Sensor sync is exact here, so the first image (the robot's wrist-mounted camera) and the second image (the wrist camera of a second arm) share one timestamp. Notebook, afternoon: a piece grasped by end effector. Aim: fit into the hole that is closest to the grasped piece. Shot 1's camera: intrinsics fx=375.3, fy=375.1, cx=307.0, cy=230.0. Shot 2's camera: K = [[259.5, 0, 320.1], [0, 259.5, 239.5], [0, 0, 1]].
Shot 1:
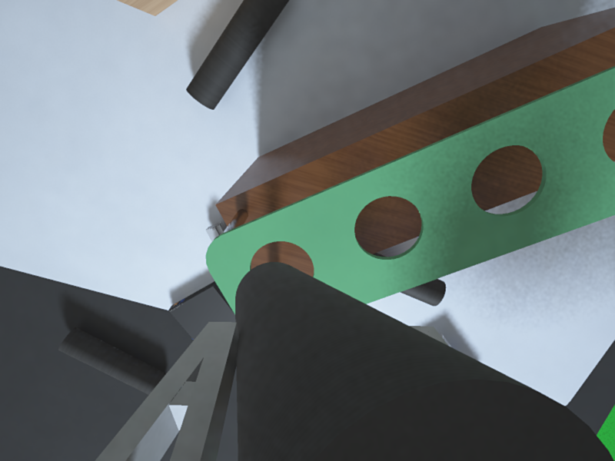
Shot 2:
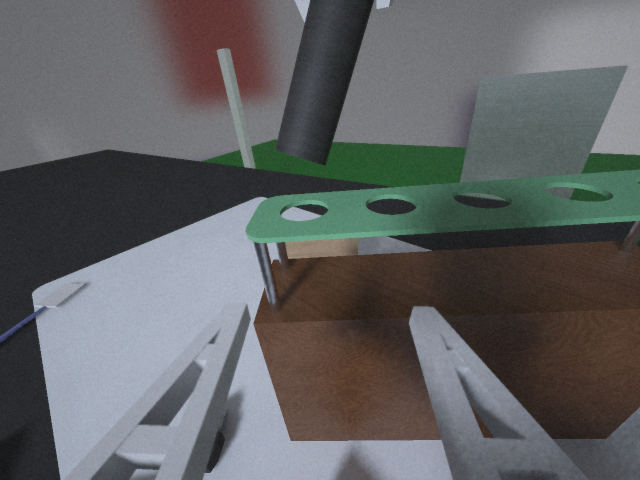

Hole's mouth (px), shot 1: x=281, y=270
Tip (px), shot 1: x=273, y=299
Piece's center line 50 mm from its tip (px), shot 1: x=310, y=358
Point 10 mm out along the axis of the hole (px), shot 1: x=278, y=286
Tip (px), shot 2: x=300, y=157
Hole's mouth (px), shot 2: x=304, y=209
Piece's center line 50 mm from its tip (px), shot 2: x=339, y=10
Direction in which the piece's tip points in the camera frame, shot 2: [-0.29, 0.92, 0.28]
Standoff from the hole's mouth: 21.4 mm
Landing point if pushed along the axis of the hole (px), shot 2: x=306, y=207
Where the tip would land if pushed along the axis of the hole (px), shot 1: x=281, y=264
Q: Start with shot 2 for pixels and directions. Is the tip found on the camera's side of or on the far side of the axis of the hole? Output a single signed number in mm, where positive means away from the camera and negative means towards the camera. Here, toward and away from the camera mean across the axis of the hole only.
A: 1.9
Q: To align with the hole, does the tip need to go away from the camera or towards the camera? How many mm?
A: Towards, 1.9 mm
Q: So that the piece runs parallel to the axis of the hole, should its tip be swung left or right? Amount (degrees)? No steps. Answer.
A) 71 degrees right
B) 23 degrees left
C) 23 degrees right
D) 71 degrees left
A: C
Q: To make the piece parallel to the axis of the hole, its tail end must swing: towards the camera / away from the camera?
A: Towards
